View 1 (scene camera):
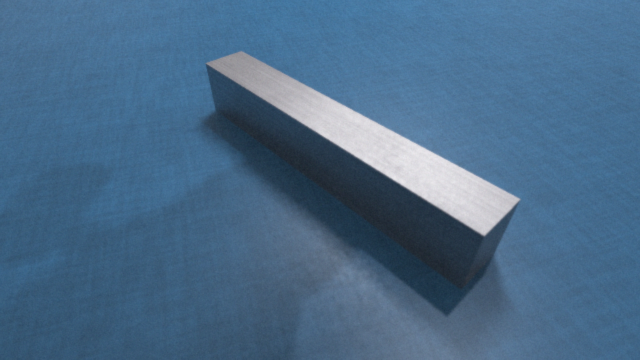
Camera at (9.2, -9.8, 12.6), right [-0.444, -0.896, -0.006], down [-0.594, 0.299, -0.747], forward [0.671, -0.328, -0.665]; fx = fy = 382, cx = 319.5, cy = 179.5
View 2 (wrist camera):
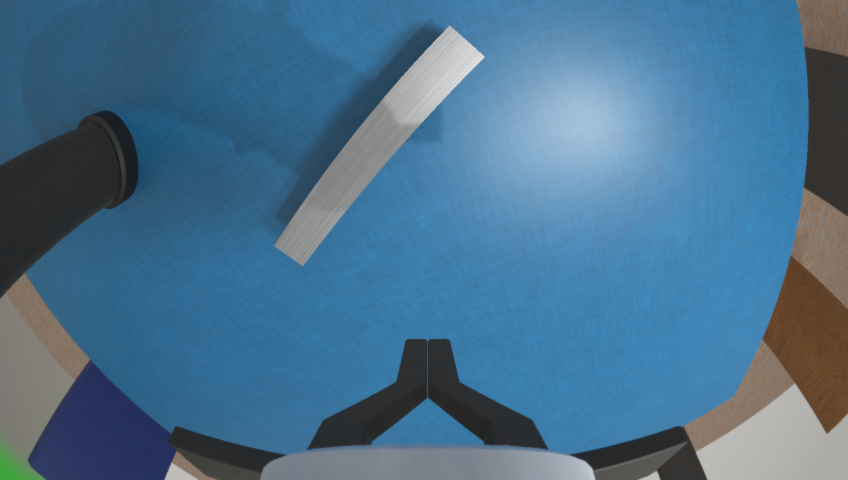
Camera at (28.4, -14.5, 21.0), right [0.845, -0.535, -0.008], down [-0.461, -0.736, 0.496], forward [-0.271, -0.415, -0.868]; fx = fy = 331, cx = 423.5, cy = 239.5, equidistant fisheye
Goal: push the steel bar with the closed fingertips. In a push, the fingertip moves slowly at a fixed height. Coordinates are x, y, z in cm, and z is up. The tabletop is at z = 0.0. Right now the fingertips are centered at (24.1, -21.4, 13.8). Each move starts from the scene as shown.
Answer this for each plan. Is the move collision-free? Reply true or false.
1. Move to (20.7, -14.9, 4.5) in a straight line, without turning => true
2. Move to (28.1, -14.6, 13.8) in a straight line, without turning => true
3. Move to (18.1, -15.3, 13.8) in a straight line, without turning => true
